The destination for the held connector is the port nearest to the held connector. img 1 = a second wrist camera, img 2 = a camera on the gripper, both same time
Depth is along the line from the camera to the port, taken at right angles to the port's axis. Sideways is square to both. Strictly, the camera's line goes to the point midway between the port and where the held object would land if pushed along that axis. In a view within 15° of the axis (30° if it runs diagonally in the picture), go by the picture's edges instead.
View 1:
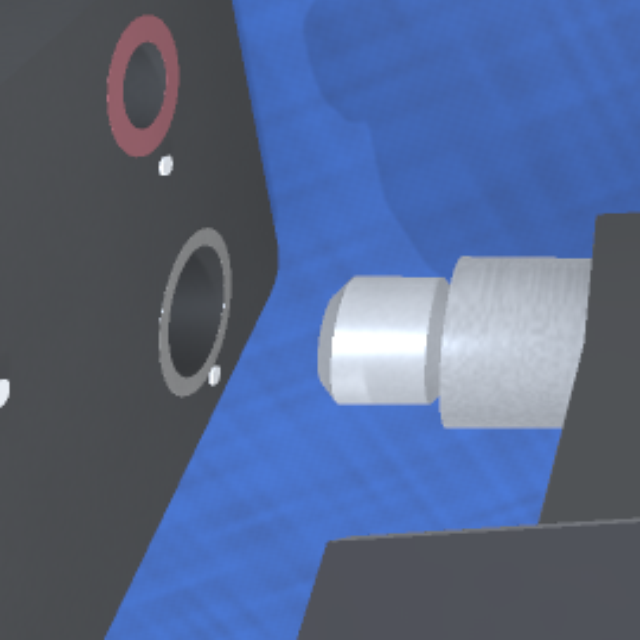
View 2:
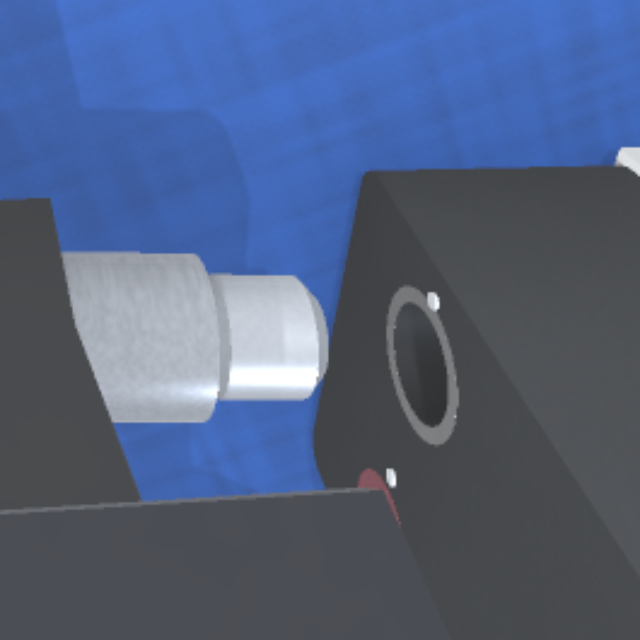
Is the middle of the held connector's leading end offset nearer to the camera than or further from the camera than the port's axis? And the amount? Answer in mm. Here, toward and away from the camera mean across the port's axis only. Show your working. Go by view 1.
View 1: tip at x=330, y=338, port at x=197, y=309
View 2: tip at x=312, y=336, port at x=419, y=363
Let g be the gap along the axis, d the offset away from view 1's camera, and s the offset downward in view 1
s ≈ 3.4 mm
In view 1 it looks 14.1 mm out along the axis: 0.92 g + 0.38 d - 0.01 s = 14.1
In view 2 it looks -3.3 mm across the axis (down is positive): -1.0 d + 0.02 s = -3.3
Solving: g = 14.0 mm, d = 3.4 mm
Answer: Further, 3.4 mm
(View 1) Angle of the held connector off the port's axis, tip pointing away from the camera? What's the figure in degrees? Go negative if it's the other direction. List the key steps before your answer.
If it were straight, the held connector would be seen about 74° from end-on
It's seen about 76° from end-on
Its rear end leans 76 - 74 = 2° further from the camera, so its tip points nearer to the camera
Answer: -2
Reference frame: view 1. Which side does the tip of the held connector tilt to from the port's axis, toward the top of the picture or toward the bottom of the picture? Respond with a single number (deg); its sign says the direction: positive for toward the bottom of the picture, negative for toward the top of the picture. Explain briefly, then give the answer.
Tip at x=330, y=338
20 mm back along its center line: x=507, y=339
If it were straight, that would be at x=507, y=333
The difference has a component of 6.6 px toward the bottom of the picture
At about 9.34 px/mm, that's 6.6 / 9.34 = 0.7 mm
Its rear end leans asin(0.7 / 20) = 2° that way, so its tip points toward the top of the picture
Answer: -2
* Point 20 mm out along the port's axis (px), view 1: x=380, y=304
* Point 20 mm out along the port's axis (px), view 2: x=256, y=368
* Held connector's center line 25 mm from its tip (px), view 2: x=103, y=334
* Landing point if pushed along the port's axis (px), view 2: x=426, y=332
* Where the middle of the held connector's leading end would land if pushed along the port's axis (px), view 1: x=205, y=342
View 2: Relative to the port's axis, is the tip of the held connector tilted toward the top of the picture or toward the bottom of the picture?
Down
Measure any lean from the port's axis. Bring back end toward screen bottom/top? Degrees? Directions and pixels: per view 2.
Toward screen bottom, 2°
